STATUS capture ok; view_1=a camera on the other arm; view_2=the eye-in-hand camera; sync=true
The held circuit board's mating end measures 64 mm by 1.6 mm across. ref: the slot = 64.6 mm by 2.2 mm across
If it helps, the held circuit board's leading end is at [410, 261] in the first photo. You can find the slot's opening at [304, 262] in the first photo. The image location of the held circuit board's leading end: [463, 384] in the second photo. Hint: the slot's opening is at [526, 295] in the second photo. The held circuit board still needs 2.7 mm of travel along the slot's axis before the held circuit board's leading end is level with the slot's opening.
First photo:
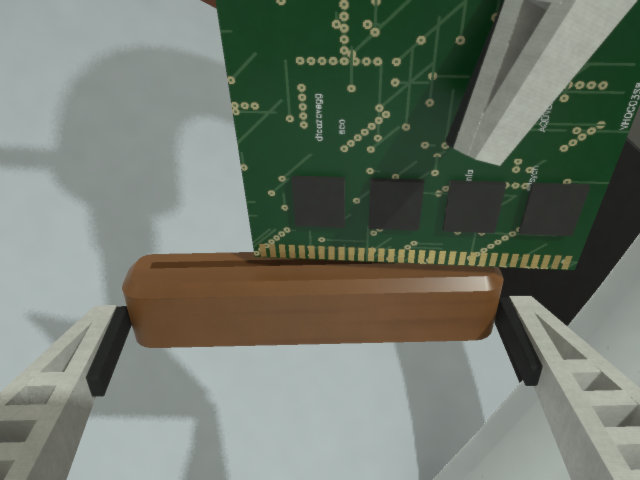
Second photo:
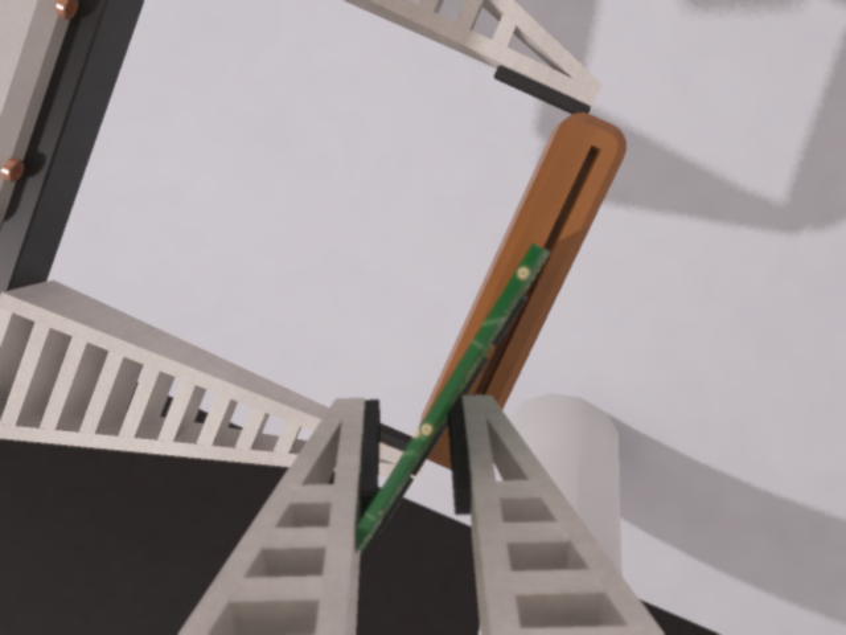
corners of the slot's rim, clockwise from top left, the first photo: [154, 262], [452, 255], [454, 261], [152, 268]
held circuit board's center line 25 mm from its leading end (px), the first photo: [421, 159]
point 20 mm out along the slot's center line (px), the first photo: [301, 178]
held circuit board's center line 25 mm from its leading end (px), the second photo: [445, 408]
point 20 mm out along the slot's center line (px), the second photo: [534, 310]
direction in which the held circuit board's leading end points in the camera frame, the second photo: [0.18, -0.08, 0.98]
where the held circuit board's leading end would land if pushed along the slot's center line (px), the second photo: [464, 380]
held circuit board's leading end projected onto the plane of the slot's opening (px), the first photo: [409, 271]

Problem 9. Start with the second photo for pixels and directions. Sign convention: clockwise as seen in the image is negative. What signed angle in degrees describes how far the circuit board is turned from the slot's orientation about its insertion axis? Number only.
-7

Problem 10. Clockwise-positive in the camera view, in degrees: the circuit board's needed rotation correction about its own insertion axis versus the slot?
-7°

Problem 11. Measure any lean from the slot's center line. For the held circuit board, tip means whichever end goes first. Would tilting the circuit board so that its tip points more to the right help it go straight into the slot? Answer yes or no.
no

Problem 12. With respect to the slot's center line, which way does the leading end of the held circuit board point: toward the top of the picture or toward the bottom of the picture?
down

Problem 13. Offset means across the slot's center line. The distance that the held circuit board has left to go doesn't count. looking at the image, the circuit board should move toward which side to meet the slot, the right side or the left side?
the right side

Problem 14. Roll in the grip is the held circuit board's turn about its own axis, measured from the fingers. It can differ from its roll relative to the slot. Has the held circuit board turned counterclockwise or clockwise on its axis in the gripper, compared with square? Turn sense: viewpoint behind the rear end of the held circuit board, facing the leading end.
clockwise

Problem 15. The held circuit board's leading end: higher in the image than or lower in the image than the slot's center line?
lower

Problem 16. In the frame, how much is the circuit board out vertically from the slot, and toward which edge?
18.2 mm, toward the bottom edge
